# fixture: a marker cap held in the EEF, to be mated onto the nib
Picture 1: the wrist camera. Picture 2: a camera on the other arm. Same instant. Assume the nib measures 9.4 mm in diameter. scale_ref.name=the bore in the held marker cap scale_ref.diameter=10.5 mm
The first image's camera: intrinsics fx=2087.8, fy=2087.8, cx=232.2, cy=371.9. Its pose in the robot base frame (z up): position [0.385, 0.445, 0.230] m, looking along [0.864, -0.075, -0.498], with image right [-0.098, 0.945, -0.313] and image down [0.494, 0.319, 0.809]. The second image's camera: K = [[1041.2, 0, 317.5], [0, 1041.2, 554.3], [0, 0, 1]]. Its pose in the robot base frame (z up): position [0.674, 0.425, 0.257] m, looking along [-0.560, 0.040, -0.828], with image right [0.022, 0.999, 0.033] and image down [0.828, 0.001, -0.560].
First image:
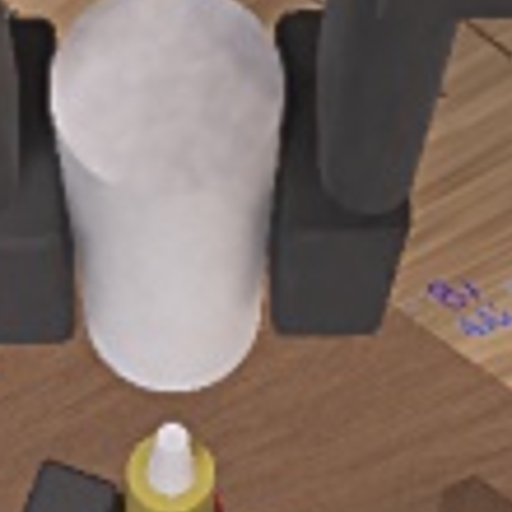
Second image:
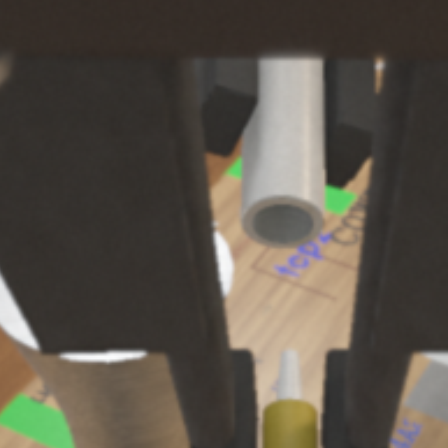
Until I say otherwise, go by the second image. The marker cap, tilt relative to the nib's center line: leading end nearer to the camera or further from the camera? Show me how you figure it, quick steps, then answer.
Leading end at (282, 224)
30 mm back along its center line: (283, 82)
If it were straight, that would be at (282, 93)
The difference has a component of 10.6 px nearer to the camera
At about 4.56 px/mm, that's 10.6 / 4.56 = 2.3 mm
Its tail end leans asin(2.3 / 30) = 4° that way, so its leading end points further from the camera
=> further

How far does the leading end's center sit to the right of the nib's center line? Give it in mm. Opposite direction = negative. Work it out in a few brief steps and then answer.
Leading end at (282, 224), nib at (289, 355)
Gap along the axis ≈ 27.5 mm
Pushed straight on, it lands at (283, 361)
Its miss has a component of 6.5 px to the left
Scale that way ≈ 6.39 px/mm
Offset = 6.5 / 6.39 = 1.0 mm
=> -1.0

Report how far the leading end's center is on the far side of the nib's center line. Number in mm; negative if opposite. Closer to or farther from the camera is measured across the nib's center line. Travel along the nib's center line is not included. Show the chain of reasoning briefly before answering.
The second image: leading end at (282, 224), nib at (289, 355)
The first image: leading end at (173, 308), nib at (172, 438)
Let g be the gap along the axis, d the offset away from the second image's camera, and s the offset to the right in the second image
s ≈ -1.0 mm
In the second image it looks 21.6 mm out along the axis: 0.82 g - 0.57 d = 21.6
In the first image it looks 10.5 mm out along the axis: 0.31 g + 0.9 d - 0.29 s = 10.5
Solving: g = 27.6 mm, d = 1.8 mm
=> 1.8
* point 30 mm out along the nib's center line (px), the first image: (177, 320)
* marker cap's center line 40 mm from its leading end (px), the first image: (168, 116)
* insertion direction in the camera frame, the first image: [-0.04, 0.34, 0.94]
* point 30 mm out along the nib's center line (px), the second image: (288, 205)
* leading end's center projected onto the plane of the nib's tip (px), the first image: (168, 417)
